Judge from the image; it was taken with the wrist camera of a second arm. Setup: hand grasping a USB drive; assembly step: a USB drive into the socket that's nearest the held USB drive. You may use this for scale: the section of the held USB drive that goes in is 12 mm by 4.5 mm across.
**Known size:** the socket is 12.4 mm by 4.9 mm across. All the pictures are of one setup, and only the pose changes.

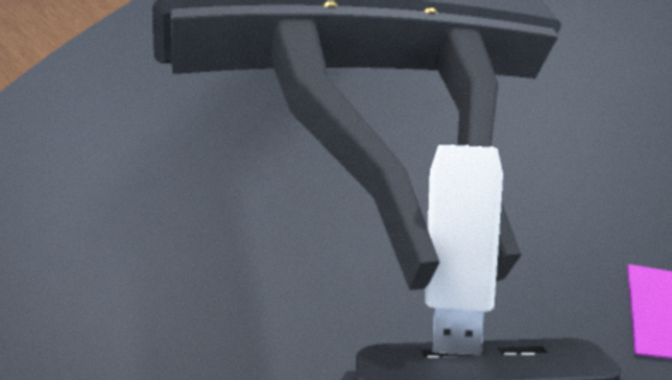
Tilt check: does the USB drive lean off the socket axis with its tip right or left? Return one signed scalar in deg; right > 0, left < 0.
-0.7

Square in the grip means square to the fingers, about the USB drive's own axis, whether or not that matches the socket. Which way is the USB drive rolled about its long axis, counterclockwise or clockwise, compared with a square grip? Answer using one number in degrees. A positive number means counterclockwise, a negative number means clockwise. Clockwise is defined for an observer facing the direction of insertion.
-31.0

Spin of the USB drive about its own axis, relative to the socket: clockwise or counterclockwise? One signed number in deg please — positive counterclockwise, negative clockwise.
-15.2

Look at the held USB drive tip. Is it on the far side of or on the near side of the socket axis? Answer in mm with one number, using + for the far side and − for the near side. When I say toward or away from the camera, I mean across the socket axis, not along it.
0.7

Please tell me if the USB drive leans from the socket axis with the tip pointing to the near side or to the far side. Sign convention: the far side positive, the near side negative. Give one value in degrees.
-0.9

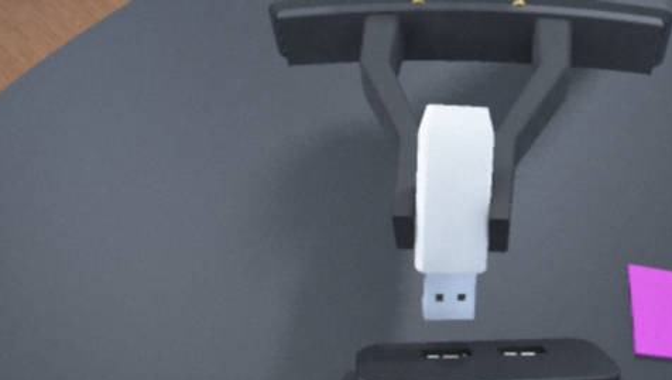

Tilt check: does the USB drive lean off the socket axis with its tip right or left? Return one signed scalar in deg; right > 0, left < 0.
-0.4

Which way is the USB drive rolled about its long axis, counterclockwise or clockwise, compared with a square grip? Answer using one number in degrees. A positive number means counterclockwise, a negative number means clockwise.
12.9

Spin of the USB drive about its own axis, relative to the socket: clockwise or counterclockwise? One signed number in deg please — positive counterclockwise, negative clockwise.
0.0

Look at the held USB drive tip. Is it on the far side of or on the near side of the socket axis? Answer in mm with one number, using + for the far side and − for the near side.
0.0

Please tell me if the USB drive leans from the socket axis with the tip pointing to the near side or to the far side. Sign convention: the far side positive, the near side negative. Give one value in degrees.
-0.1

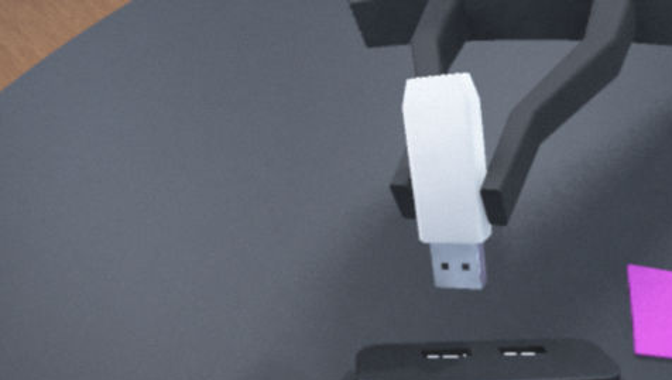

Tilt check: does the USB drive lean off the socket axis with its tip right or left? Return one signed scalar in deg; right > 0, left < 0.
8.0

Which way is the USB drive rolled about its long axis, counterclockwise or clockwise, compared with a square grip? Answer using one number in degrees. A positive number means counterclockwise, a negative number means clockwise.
0.2

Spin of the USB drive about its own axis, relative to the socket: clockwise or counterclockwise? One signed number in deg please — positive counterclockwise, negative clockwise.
-31.2

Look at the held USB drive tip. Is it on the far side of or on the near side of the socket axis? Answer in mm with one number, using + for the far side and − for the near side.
2.8

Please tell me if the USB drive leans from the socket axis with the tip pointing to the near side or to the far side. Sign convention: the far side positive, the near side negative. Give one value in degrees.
6.7

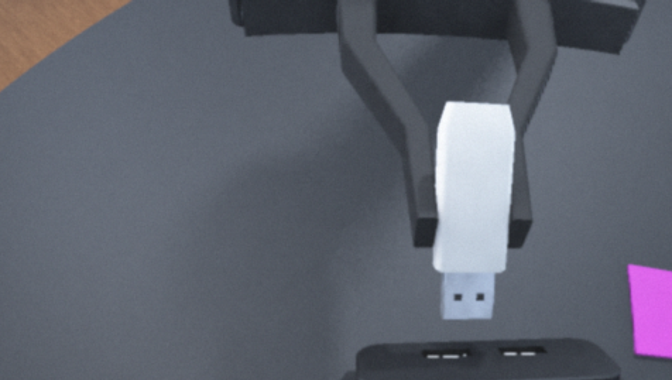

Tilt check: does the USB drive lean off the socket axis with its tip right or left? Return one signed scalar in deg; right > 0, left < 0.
-0.5

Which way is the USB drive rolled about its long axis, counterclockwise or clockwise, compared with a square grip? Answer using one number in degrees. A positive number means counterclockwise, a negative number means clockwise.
0.0

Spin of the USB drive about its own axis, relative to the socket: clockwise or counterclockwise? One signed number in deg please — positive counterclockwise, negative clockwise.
-0.9

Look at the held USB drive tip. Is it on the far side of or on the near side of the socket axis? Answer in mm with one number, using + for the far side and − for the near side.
-1.1

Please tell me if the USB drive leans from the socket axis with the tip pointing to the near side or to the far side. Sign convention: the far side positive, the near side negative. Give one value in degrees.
2.2
